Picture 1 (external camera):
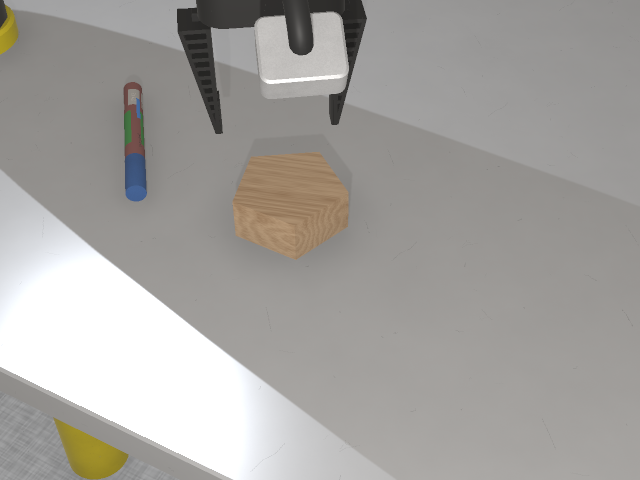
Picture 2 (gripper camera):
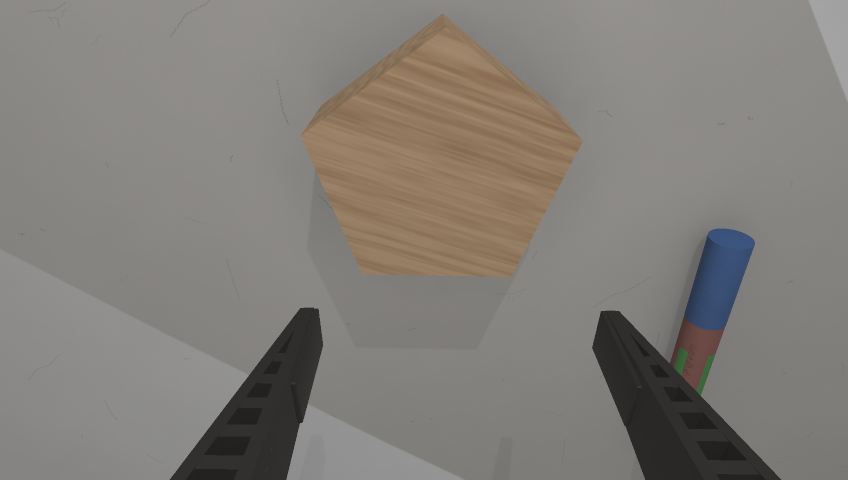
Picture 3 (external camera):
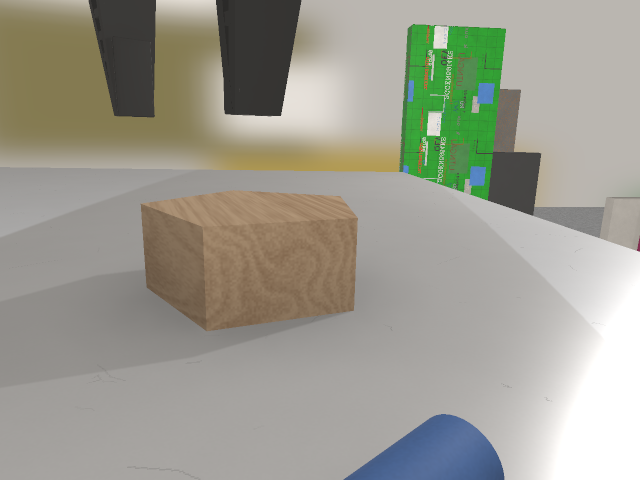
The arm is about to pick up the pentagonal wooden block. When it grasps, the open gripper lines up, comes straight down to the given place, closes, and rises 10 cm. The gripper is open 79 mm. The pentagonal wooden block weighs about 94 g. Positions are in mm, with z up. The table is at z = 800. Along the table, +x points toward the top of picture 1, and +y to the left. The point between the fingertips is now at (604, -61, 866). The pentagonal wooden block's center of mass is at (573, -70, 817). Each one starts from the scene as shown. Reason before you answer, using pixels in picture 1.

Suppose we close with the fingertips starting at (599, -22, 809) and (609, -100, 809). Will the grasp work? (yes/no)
Open fingertips: (228, 187) and (330, 178)
Their height above the table: 9 mm
Way in: clear.
The fingers overlap it by 25 mm from their tips.
Width at the pads: 57 mm
Once gripped, the pads press on it about 20° from head-on.
Weight: about 94 g
Center of mass: (289, 202), 33 mm horizontally from the middle of where it's gripped
The pads can hold that.
Answer: yes

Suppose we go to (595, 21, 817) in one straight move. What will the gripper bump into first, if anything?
Path of the gripper's tip: (276, 123) to (170, 183)
Height above the table: 66 mm to 17 mm
After 64 mm, a finger hits the pentagonal wooden block at (259, 156).
Answer: The pentagonal wooden block
